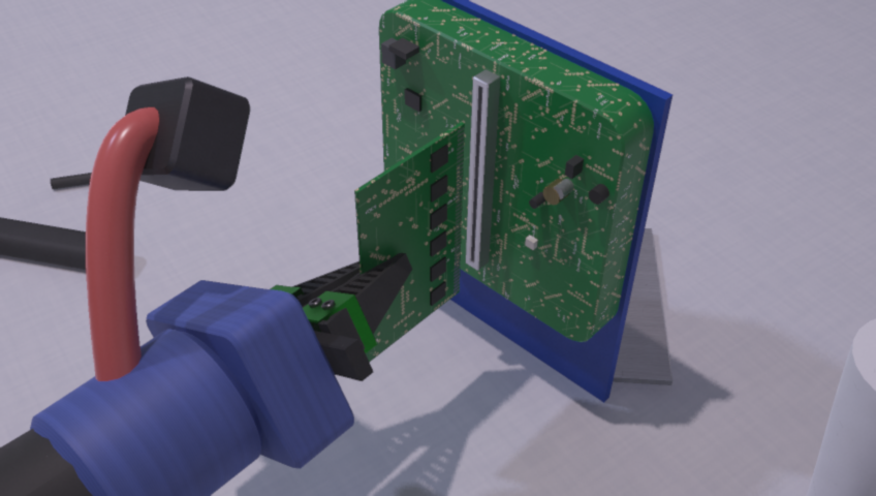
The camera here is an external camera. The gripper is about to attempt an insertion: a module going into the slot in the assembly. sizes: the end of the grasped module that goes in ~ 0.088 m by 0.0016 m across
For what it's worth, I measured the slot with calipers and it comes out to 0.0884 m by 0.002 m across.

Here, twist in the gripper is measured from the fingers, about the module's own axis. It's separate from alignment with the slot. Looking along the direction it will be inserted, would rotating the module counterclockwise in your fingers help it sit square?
Yes
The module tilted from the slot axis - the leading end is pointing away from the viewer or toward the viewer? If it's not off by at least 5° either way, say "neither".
neither
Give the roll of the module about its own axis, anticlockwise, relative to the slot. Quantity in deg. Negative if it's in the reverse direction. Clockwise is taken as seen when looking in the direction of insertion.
0
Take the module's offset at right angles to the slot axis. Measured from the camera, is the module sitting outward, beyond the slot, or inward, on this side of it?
Outward
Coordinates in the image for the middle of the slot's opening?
(475, 181)
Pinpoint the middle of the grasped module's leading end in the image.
(460, 213)
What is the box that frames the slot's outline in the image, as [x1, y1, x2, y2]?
[470, 89, 481, 260]
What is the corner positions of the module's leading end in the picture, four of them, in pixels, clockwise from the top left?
(461, 125), (464, 127), (459, 288), (457, 286)
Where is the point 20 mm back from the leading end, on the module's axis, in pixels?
(426, 237)
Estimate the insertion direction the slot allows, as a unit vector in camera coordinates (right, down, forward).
[0.68, -0.50, 0.54]
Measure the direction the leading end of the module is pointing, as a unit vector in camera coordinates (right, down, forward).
[0.68, -0.50, 0.54]
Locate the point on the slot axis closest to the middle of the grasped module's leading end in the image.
(462, 191)
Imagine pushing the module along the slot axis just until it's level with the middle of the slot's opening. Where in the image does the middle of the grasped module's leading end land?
(473, 203)
